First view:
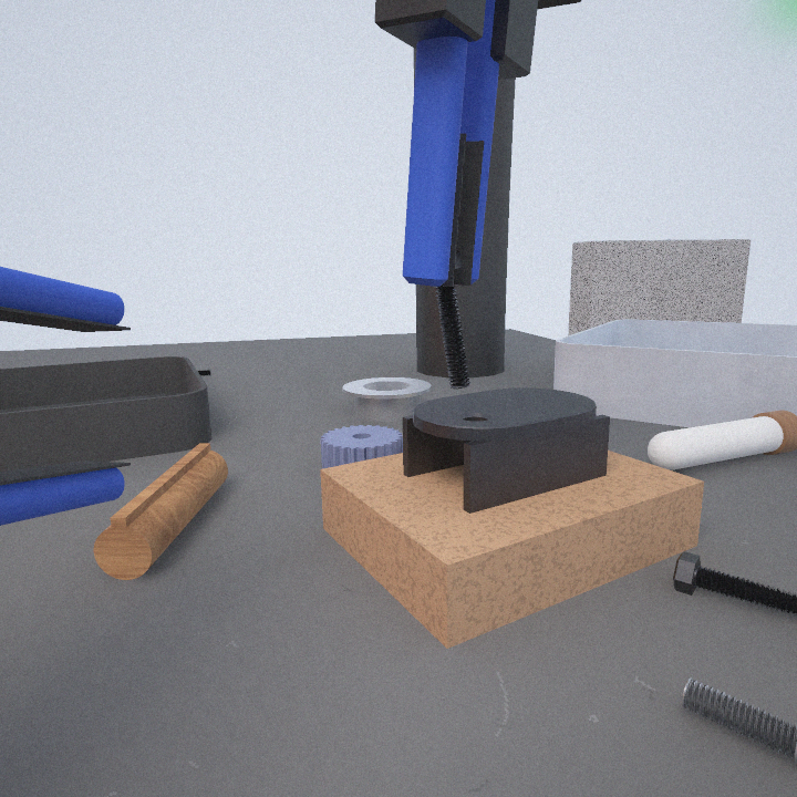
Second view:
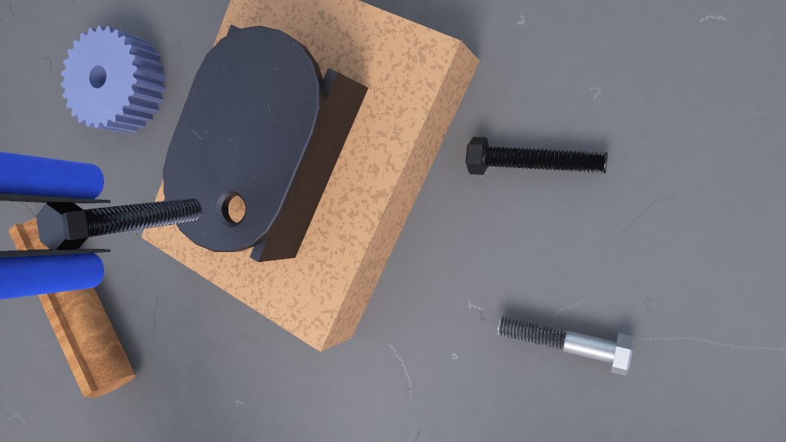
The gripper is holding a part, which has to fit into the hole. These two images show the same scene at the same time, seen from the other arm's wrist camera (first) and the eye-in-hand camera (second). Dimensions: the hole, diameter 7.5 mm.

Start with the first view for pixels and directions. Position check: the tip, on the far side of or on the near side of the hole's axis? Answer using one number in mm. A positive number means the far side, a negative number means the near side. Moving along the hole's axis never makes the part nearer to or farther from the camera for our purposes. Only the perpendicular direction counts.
2
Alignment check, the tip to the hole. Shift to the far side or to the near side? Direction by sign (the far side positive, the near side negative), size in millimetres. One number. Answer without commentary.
-2
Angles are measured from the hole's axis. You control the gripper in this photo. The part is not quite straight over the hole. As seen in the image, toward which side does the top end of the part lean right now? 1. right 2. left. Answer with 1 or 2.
2
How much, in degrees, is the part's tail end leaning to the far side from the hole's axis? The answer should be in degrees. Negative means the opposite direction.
-3
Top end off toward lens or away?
toward
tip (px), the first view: (460, 386)
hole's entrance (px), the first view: (475, 416)
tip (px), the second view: (194, 209)
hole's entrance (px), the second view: (231, 208)
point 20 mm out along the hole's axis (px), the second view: (177, 207)
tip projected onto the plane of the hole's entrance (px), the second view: (215, 210)
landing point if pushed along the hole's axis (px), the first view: (459, 414)
